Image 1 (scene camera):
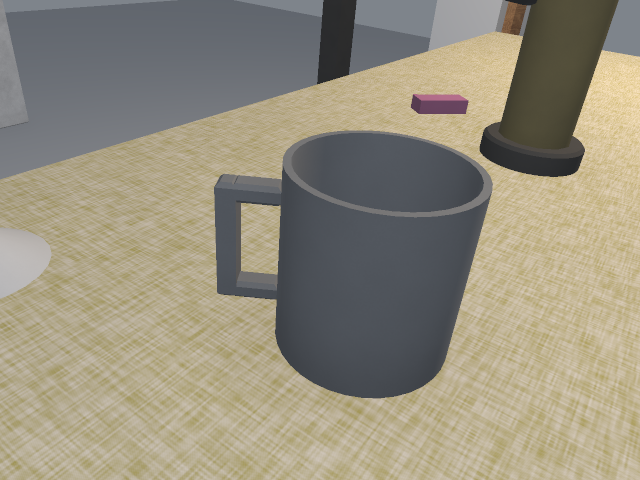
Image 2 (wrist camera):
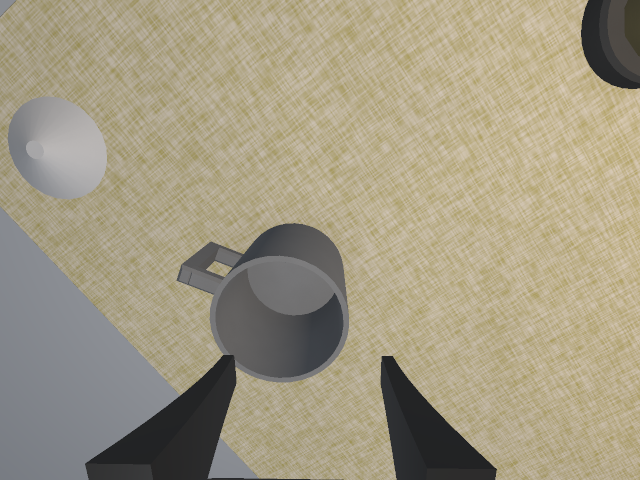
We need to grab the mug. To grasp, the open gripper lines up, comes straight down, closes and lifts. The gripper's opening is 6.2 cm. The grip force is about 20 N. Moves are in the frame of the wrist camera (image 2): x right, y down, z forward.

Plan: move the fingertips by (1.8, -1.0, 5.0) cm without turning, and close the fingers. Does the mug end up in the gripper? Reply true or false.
false

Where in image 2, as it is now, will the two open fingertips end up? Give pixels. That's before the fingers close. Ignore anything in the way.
(288, 319) and (397, 319)

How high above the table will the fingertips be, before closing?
9.9 cm

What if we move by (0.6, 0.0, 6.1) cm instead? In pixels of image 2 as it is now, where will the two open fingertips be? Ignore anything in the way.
(270, 330) and (373, 331)

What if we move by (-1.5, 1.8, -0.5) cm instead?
(196, 417) and (346, 418)
